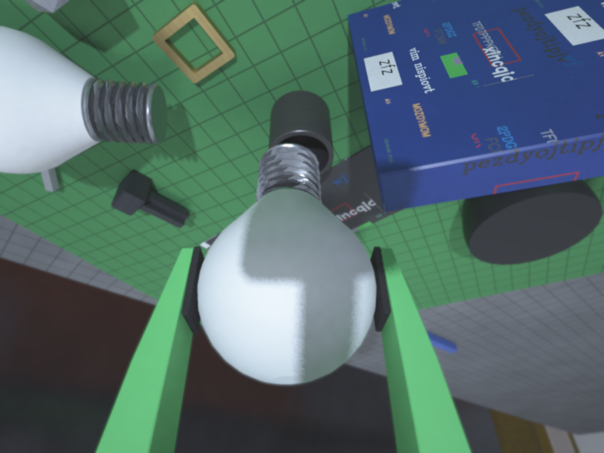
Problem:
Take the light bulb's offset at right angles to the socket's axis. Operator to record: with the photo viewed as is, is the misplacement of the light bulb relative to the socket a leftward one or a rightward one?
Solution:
Leftward
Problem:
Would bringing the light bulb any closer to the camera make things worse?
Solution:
Yes
